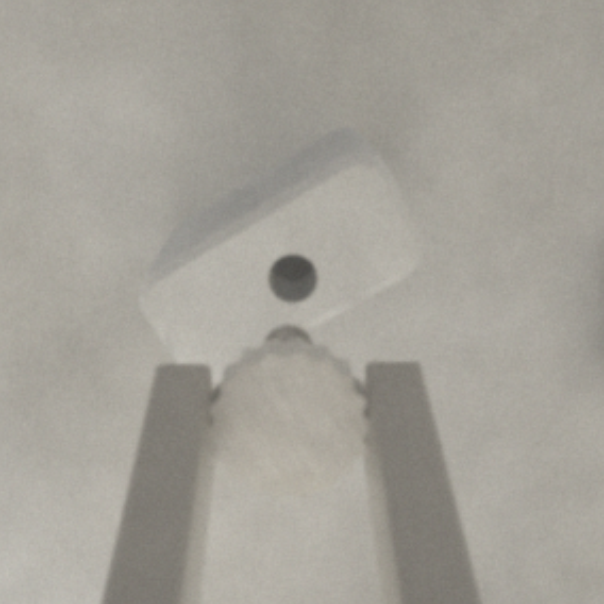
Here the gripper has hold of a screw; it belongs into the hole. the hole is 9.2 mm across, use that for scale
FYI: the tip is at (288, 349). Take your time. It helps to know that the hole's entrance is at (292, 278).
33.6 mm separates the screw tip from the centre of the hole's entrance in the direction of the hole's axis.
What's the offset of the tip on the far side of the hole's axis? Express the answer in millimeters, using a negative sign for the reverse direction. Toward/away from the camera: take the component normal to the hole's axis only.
1.4
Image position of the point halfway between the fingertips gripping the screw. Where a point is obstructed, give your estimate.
(288, 404)
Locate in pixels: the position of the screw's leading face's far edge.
(288, 373)
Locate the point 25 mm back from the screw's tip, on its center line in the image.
(289, 420)
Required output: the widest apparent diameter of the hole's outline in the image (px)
50 px
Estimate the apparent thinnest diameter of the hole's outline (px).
49 px
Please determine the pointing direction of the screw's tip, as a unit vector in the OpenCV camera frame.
[-0.01, -0.46, 0.89]
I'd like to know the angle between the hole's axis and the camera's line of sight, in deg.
15°
